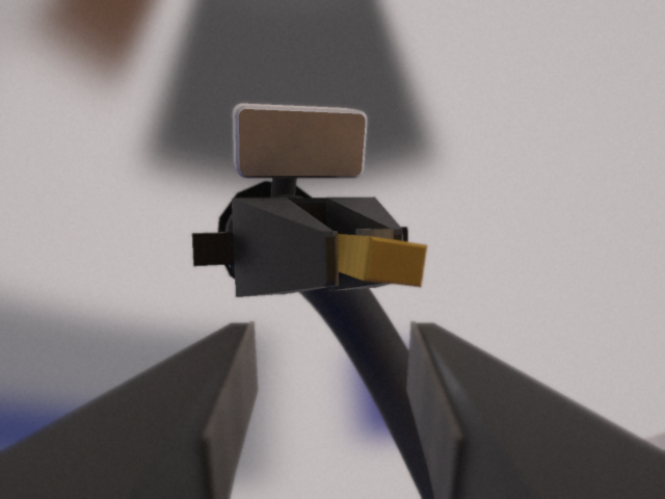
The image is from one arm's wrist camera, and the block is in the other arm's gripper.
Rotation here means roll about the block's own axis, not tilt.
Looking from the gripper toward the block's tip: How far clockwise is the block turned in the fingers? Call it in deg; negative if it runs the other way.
-9.9

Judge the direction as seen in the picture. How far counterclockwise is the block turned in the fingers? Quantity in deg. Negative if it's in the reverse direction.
-9.9

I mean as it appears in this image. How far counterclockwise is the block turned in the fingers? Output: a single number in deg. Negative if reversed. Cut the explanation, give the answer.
-9.9

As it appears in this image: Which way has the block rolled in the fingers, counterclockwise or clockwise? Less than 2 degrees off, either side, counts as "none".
clockwise
